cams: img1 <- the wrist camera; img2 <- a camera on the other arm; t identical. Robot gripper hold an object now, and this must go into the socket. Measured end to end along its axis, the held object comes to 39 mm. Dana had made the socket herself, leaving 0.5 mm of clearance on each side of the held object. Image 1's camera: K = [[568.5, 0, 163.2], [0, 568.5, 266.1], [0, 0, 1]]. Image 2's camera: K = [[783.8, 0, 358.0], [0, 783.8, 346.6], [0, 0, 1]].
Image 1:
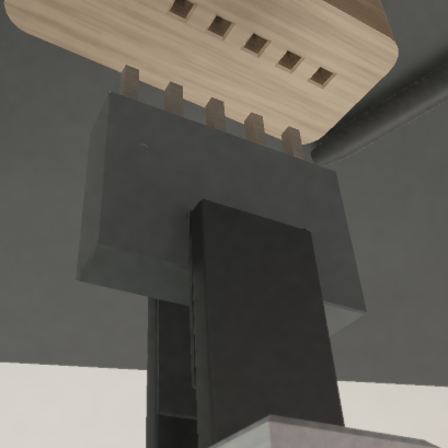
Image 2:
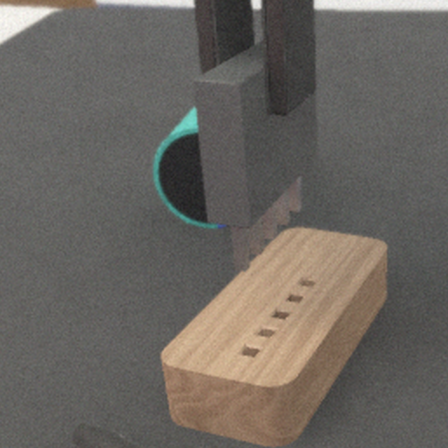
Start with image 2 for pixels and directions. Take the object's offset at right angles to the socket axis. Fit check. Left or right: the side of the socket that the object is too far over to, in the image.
Left
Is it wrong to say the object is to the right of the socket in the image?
Yes
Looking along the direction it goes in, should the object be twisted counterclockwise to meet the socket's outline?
No.
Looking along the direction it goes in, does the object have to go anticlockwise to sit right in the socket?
No
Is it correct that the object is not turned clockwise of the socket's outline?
Yes
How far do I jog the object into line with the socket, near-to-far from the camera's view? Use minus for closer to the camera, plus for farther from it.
-8 mm
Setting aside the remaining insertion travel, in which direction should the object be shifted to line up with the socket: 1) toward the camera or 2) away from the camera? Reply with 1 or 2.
1
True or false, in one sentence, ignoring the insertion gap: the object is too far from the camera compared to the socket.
True, it is too far from the camera.
